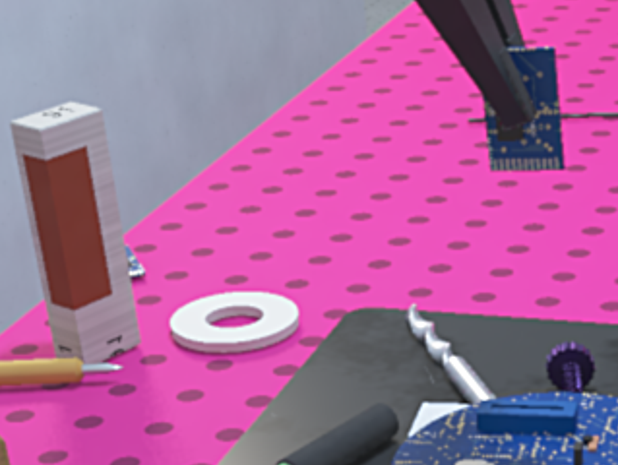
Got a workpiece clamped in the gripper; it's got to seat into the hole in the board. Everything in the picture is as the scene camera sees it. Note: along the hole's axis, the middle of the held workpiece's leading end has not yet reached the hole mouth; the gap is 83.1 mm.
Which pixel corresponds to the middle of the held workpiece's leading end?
[527, 170]
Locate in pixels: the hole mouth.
[527, 406]
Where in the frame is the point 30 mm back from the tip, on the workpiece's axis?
[518, 75]
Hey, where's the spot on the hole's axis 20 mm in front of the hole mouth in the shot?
[524, 353]
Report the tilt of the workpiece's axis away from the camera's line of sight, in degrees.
76°
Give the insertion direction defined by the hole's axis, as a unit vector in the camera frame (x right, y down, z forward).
[0.02, 0.86, 0.52]
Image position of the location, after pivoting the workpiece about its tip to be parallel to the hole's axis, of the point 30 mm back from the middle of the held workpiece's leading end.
[523, 76]
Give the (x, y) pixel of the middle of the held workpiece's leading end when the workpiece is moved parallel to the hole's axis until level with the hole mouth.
[538, 406]
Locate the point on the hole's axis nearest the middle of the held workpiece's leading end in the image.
[515, 171]
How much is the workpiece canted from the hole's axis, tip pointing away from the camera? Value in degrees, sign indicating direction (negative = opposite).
-4
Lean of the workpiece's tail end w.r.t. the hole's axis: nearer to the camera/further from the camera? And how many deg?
Further, 4°
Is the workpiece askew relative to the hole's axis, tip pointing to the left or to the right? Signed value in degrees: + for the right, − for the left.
3
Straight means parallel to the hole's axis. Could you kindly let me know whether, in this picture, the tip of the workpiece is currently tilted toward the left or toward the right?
The tip is tilted toward the right.
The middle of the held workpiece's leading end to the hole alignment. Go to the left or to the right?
Left
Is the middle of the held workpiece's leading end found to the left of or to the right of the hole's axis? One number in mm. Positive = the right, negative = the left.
3.8
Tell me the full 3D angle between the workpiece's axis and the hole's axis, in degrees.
5°
